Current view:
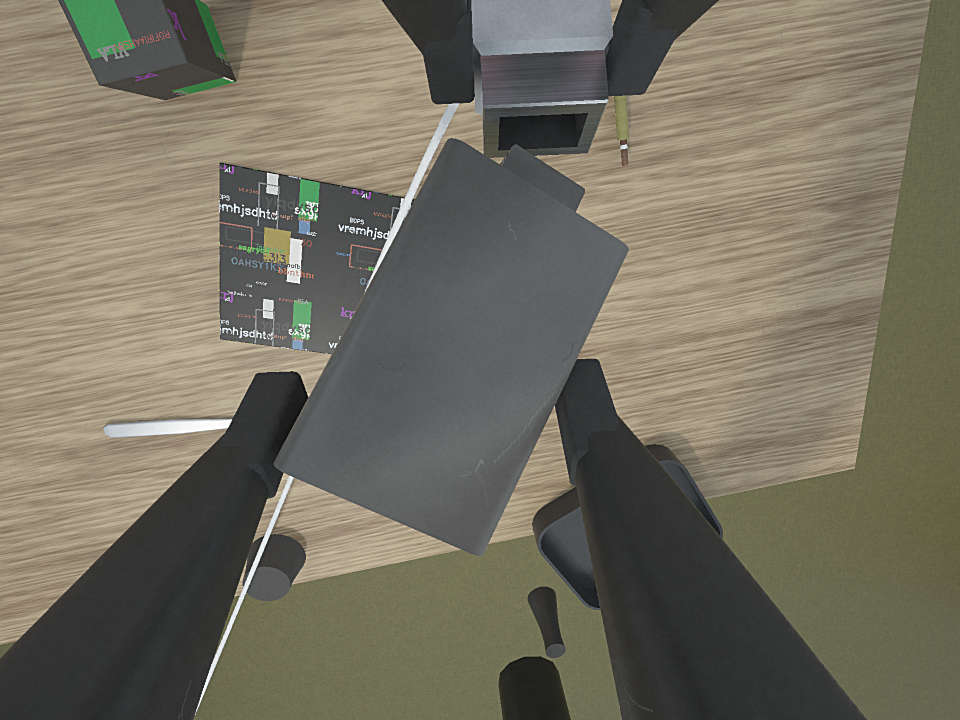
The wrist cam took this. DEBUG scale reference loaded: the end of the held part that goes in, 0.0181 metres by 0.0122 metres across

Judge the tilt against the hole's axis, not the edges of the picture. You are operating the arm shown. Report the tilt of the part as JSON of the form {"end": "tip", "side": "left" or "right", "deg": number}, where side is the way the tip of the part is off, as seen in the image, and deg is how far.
{"end": "tip", "side": "right", "deg": 29}

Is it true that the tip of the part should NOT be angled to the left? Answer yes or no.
no

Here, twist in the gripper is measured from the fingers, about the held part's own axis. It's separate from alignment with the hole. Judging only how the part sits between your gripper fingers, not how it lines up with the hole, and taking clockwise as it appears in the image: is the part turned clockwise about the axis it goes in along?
Yes

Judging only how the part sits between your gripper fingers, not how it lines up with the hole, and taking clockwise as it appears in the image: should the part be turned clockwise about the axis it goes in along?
No

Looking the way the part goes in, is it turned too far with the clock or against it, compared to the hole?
With it

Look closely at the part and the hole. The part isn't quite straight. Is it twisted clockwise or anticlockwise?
clockwise

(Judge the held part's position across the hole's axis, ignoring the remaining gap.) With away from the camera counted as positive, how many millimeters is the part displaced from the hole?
1.4 mm
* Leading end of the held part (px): (541,176)
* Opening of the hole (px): (540,132)
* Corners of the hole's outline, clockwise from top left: (499,117), (588,112), (577,146), (498,150)
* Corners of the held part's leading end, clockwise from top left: (515,144), (584,188), (563,204), (500,165)
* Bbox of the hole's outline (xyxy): [498, 112, 588, 150]
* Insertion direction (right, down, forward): [-0.04, -0.99, 0.14]
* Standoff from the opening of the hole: 9.4 mm
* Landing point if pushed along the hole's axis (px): (538,136)
